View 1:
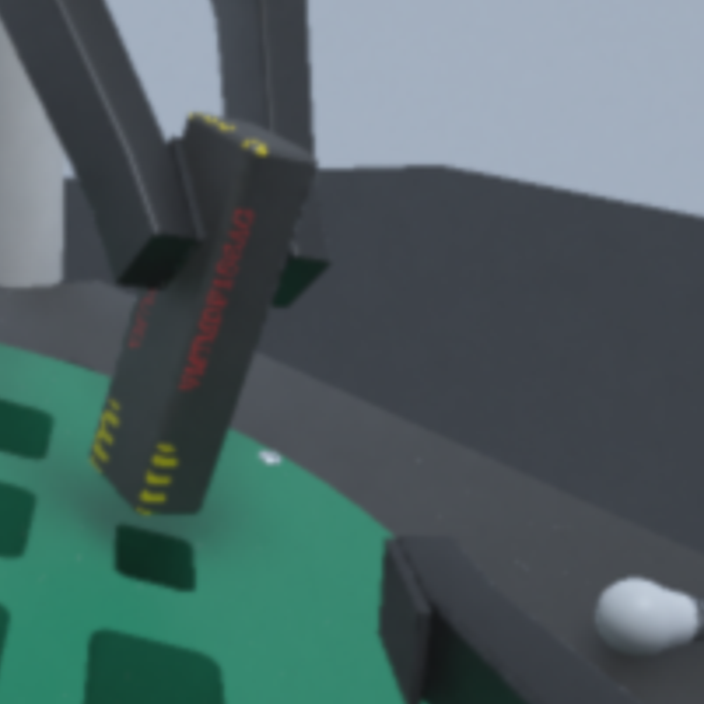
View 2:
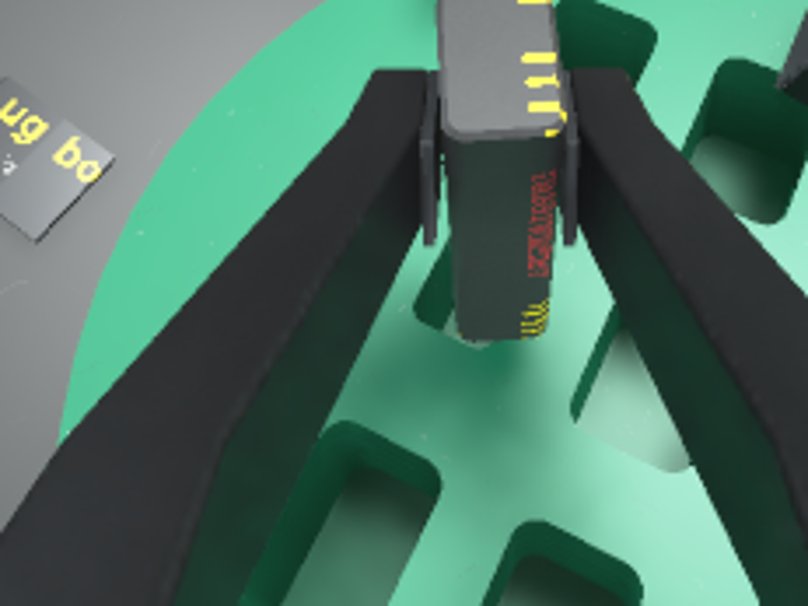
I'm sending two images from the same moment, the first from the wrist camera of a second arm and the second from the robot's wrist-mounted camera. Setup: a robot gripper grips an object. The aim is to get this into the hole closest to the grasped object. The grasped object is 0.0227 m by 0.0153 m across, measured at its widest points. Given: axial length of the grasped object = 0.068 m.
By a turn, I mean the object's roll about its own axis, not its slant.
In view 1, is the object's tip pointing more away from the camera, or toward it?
Away

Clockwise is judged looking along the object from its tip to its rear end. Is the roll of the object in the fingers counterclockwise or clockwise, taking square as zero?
Clockwise
